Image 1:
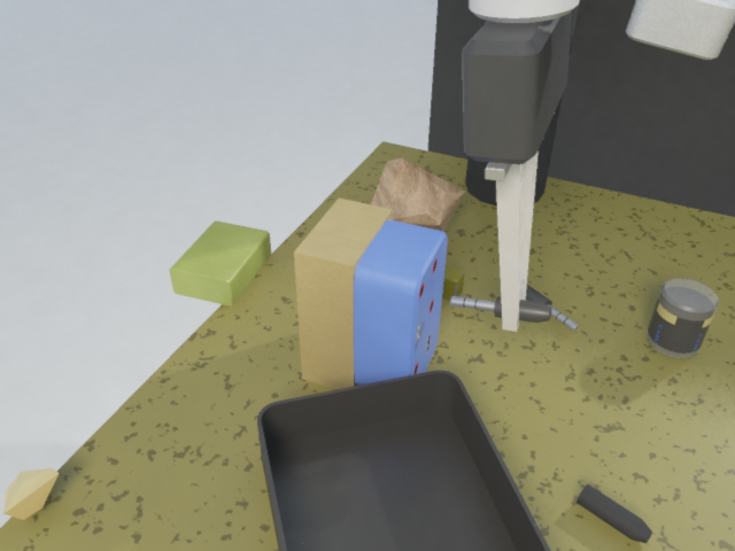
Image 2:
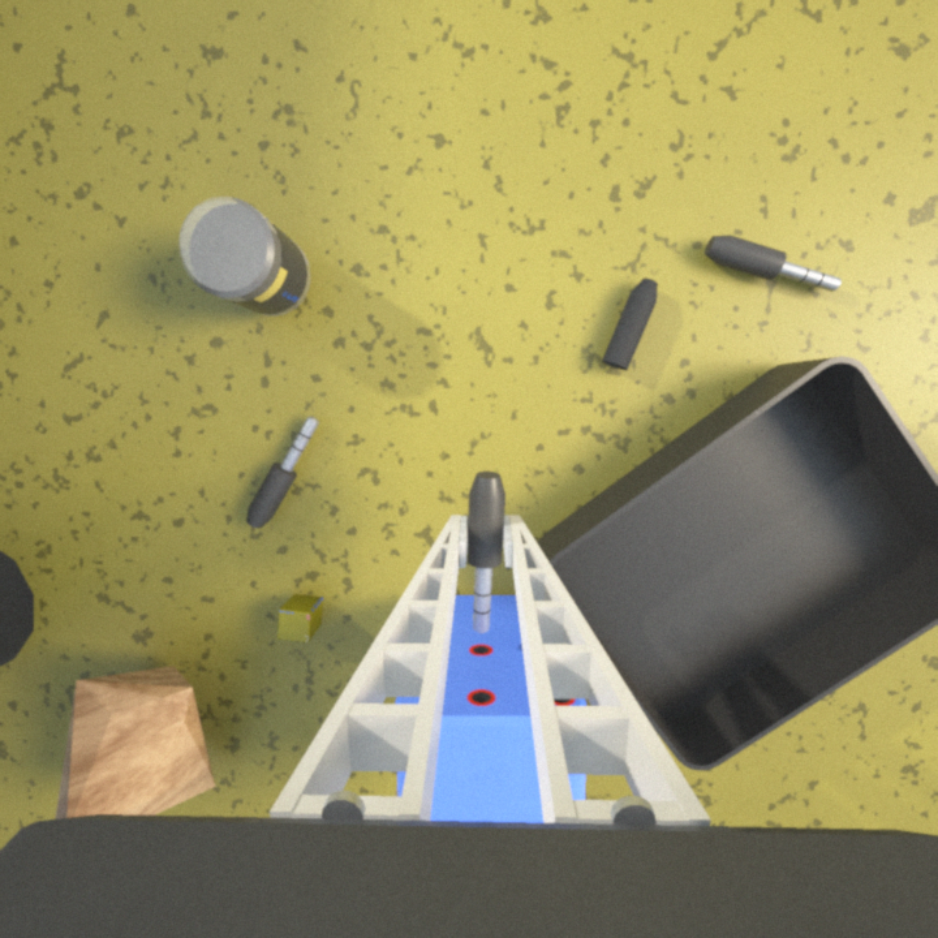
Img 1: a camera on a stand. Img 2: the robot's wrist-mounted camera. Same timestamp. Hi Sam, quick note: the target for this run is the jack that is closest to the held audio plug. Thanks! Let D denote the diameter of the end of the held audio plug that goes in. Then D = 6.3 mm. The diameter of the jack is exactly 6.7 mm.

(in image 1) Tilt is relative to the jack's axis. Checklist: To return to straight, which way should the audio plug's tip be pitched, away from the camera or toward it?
The tip should be pitched 9° toward the camera.
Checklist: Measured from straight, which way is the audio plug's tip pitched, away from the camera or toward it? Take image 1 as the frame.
The tip is pitched 9° away from the camera.
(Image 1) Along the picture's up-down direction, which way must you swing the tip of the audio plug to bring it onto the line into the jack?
Upward
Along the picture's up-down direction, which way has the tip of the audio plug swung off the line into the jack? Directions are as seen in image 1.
Downward
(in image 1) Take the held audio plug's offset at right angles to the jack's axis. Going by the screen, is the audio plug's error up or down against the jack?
The error is up on the screen.
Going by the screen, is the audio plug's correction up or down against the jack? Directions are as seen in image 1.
The correction is down on the screen.
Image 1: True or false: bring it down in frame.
True
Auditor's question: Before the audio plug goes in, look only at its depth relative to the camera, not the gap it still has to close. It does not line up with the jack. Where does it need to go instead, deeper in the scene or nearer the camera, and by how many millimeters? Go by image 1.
Deeper in the scene, 5.5 mm
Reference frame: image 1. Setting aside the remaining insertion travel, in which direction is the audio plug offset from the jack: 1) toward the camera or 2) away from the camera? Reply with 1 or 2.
1
